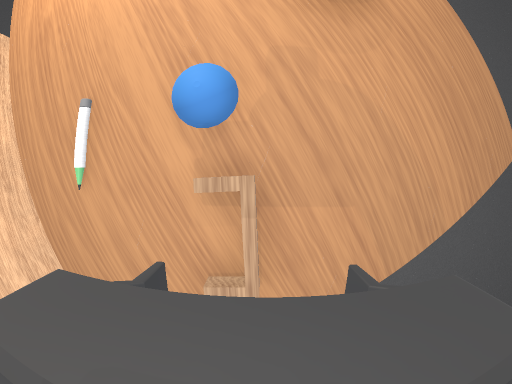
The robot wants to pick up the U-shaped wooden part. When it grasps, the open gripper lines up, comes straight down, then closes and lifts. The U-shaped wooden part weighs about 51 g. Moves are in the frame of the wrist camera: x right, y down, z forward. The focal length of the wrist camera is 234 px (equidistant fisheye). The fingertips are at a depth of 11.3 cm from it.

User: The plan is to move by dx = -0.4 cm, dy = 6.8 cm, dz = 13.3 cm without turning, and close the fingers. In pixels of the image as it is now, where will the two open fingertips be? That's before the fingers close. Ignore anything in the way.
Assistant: (210, 293) and (295, 294)

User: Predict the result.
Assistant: A finger hits the U-shaped wooden part on the way in.
